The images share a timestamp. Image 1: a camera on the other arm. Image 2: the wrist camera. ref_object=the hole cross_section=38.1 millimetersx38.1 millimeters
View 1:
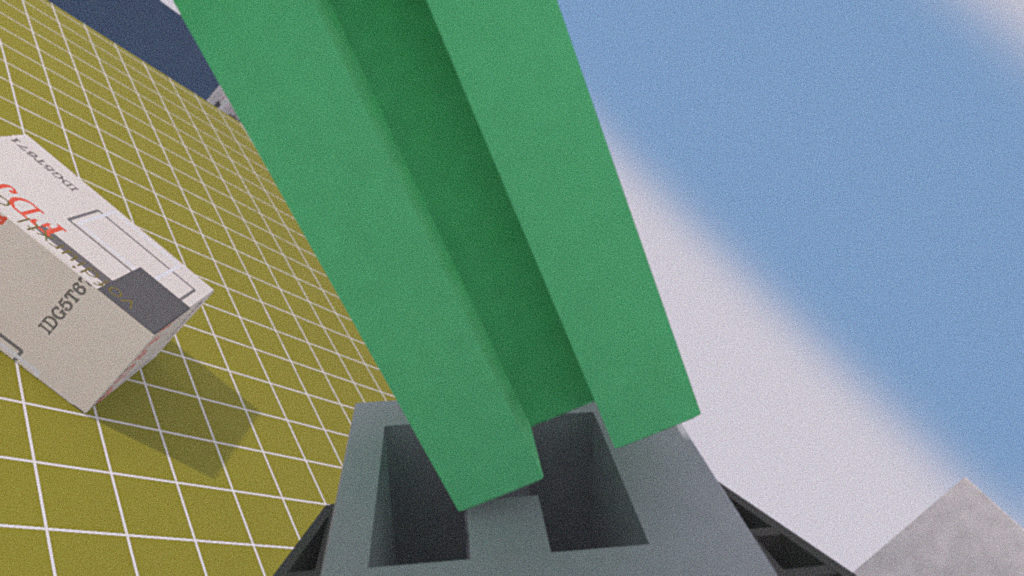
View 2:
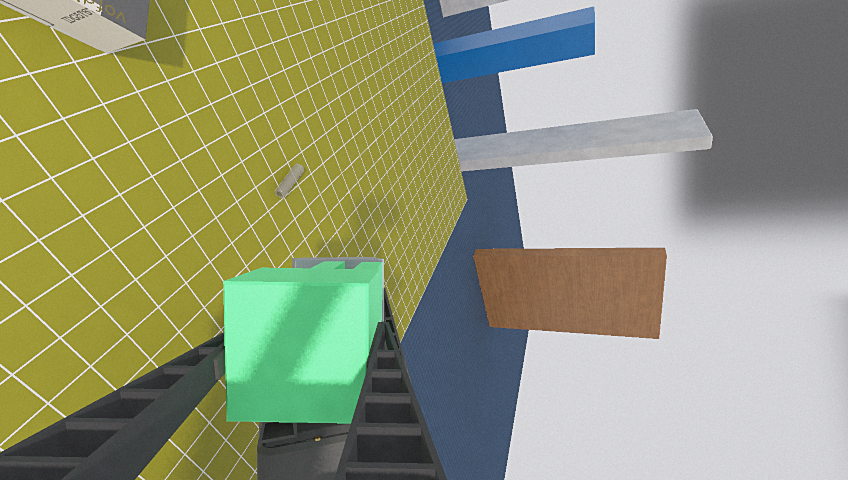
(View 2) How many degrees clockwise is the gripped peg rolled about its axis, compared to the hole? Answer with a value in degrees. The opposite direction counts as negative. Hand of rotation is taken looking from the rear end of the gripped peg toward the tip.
0

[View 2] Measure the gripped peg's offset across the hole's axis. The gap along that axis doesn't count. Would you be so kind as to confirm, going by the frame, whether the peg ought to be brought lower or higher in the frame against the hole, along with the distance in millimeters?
Lower, 9.4 mm

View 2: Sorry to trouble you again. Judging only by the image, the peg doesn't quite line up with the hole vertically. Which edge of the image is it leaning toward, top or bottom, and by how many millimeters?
Top, 9.4 mm

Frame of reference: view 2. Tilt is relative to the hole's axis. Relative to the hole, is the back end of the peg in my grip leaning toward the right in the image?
No

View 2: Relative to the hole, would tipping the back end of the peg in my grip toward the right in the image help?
Yes

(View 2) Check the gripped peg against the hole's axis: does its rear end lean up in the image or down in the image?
down

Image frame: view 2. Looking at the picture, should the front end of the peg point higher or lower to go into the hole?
lower

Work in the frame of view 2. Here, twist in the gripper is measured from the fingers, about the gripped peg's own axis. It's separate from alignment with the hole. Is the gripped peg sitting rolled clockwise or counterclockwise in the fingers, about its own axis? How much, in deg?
0 degrees
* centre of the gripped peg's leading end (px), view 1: (559, 399)
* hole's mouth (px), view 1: (499, 477)
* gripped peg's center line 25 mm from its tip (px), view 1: (503, 274)
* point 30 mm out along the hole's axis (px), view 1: (493, 298)
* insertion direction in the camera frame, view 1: [0.02, 0.95, 0.33]
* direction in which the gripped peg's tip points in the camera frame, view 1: [0.37, 0.83, 0.41]
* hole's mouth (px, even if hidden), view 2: (334, 303)
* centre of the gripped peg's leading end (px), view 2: (353, 290)
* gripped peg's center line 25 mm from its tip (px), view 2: (346, 298)
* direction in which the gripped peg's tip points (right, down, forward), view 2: [0.01, -0.08, 1.00]
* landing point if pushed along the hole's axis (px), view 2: (351, 288)
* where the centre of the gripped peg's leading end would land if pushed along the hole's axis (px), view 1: (559, 441)
